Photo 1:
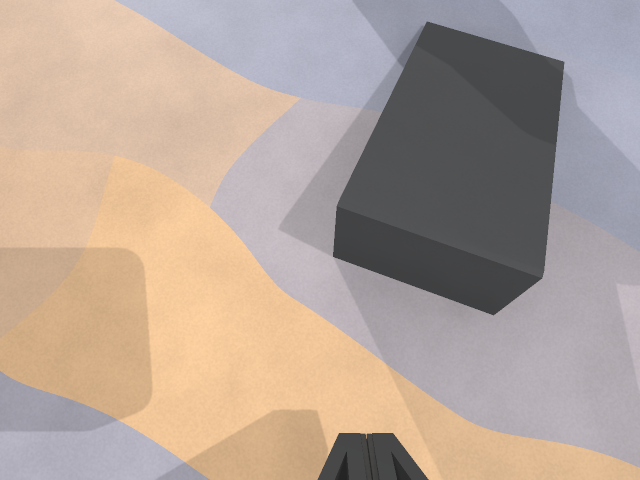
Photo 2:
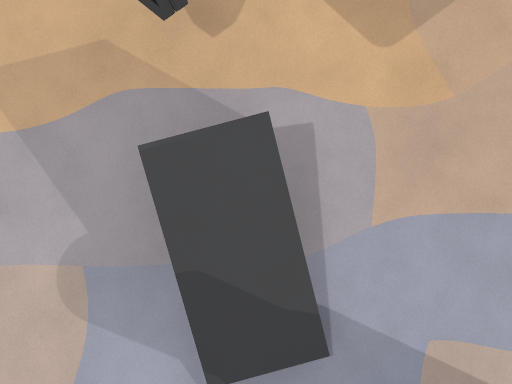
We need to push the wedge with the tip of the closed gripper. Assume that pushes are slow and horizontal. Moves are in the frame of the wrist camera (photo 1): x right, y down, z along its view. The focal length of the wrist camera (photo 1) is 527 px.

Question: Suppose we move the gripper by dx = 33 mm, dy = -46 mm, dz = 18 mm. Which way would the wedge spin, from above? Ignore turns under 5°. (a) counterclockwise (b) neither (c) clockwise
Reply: a
